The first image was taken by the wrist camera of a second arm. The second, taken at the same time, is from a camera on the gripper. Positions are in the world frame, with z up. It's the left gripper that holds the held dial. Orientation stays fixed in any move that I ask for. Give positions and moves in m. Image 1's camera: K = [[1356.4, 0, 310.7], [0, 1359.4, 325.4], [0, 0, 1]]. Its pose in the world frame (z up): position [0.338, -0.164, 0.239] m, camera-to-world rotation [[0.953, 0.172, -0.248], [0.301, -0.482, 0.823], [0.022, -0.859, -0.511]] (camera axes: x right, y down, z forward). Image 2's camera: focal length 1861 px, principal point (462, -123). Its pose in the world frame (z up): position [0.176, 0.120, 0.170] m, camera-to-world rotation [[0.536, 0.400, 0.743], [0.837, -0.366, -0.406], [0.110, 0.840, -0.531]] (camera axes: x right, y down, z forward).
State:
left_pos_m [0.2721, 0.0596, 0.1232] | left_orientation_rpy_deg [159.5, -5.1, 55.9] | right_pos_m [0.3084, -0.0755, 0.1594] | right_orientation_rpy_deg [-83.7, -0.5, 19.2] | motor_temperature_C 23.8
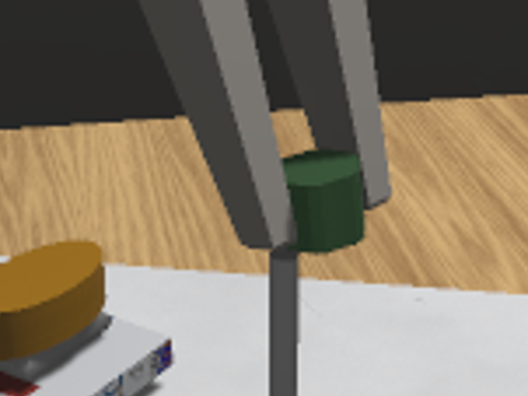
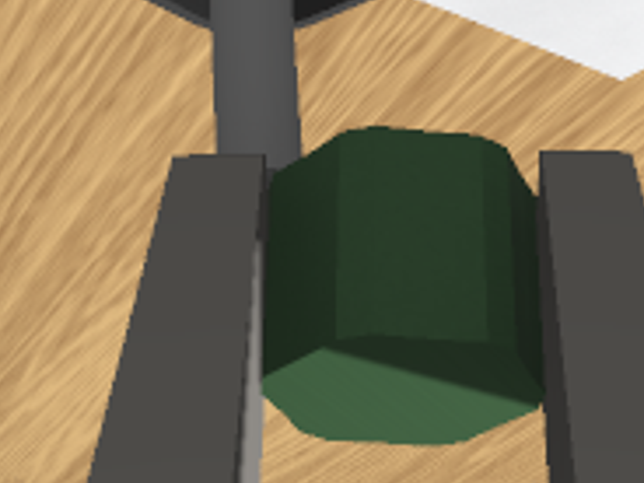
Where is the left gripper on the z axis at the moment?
0.1232 m

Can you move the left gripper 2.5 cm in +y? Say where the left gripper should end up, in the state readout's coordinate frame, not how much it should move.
[0.2721, 0.0846, 0.1232]

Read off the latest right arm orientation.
[-83.7, -0.5, 19.2]
